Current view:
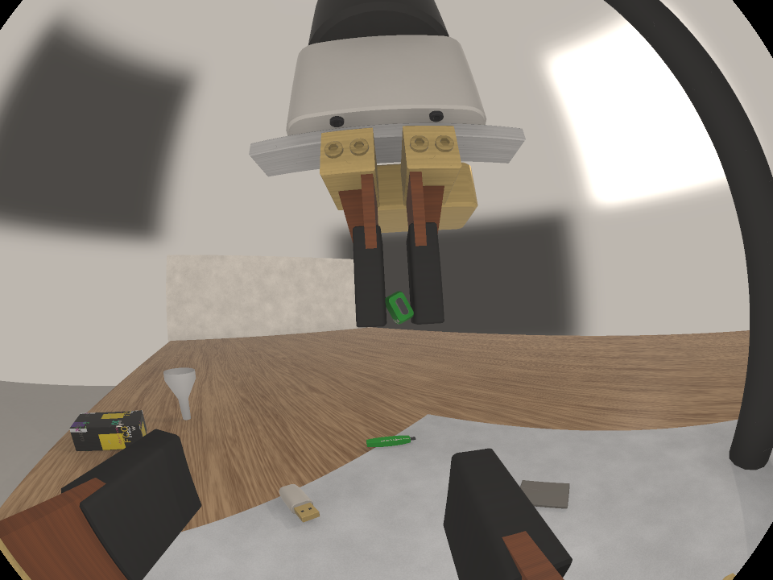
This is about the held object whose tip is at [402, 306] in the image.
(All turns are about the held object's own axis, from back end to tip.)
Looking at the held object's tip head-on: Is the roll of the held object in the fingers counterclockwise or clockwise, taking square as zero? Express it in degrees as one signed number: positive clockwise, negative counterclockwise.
-26.0
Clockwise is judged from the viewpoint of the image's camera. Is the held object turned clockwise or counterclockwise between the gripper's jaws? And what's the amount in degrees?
26.0 degrees counterclockwise
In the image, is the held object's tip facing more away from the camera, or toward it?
Toward
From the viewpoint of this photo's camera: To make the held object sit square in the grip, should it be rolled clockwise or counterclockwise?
Clockwise
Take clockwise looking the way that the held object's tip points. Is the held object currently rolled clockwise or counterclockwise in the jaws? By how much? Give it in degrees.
26.0 degrees clockwise
